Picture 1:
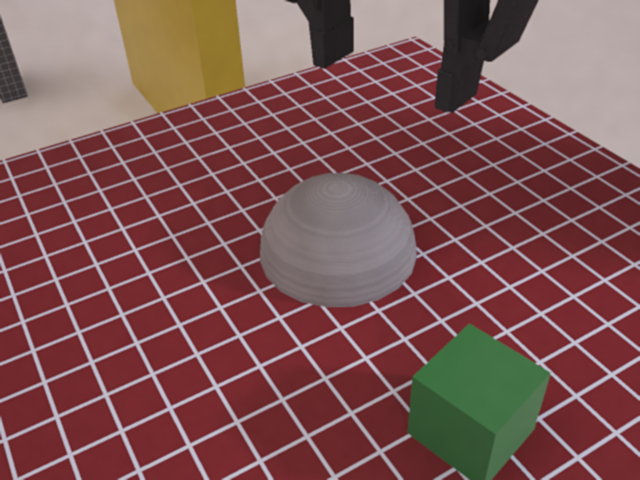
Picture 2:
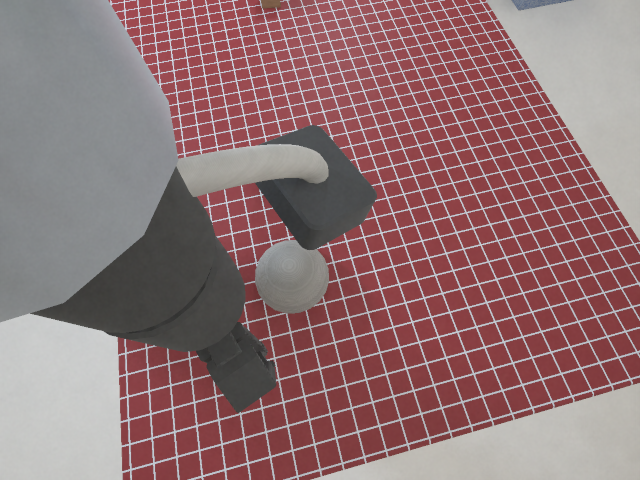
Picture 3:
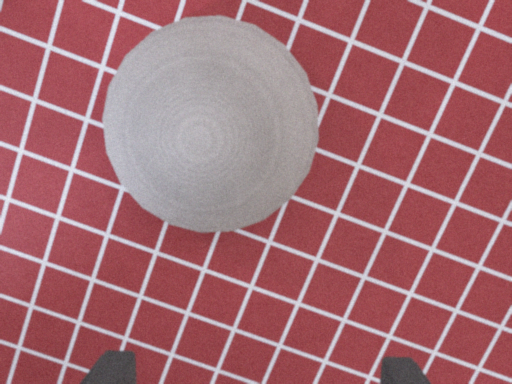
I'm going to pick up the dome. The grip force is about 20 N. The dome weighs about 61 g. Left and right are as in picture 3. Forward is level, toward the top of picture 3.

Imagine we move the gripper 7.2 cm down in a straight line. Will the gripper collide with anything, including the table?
Yes.
